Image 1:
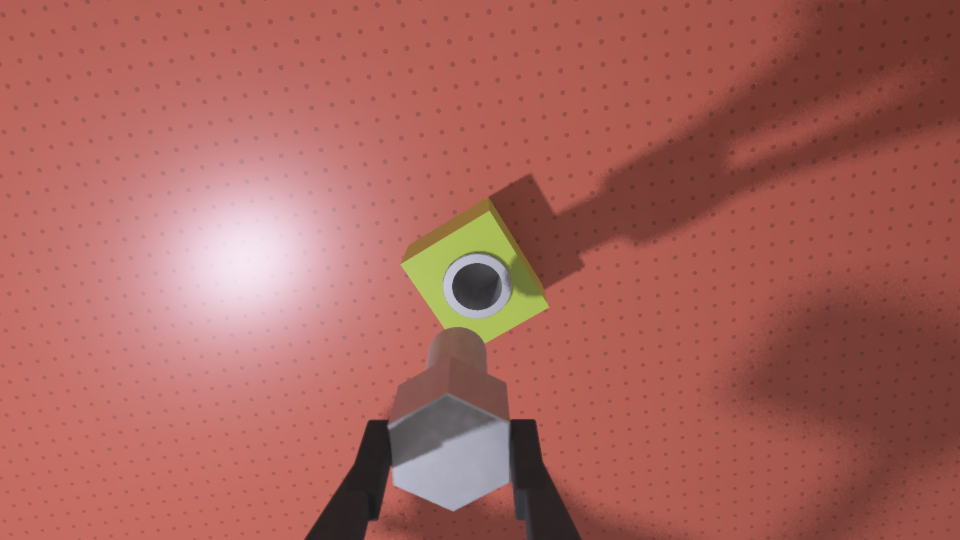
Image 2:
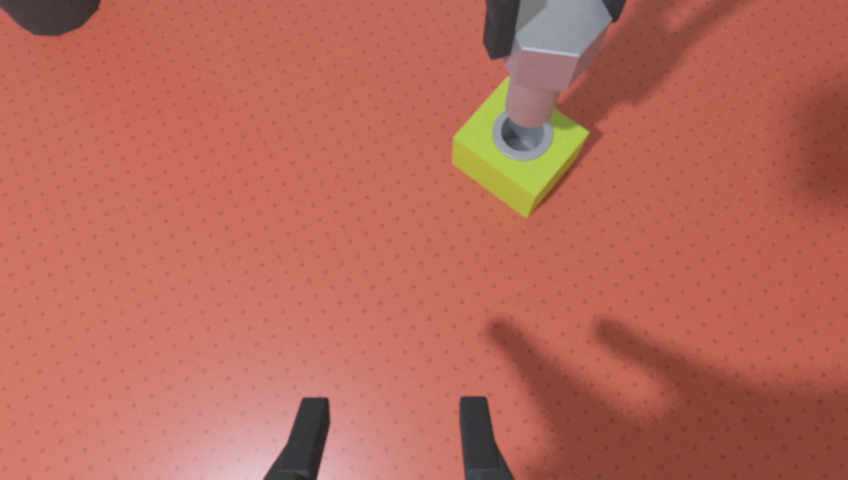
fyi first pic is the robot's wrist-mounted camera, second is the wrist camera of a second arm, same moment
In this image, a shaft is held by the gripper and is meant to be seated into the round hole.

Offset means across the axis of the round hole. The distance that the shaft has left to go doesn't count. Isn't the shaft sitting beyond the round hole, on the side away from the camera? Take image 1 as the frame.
Yes
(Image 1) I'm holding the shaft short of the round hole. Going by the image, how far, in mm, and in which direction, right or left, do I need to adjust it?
6.4 mm, right
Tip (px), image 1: x=457, y=353
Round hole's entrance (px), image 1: x=477, y=286
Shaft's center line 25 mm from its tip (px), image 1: x=455, y=389
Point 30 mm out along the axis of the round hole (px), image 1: x=477, y=314
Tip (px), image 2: x=529, y=105
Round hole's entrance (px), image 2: x=522, y=131
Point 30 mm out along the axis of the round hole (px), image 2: x=531, y=99
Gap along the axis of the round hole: 44.0 mm
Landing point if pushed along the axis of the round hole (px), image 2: x=516, y=152
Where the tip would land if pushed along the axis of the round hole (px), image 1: x=461, y=307
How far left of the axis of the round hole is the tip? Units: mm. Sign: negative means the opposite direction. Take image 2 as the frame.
0.2
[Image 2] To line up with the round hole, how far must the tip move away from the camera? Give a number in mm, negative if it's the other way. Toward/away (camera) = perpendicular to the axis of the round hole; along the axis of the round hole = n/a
11.4
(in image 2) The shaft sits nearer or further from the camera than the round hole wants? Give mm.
Nearer, 11.4 mm.
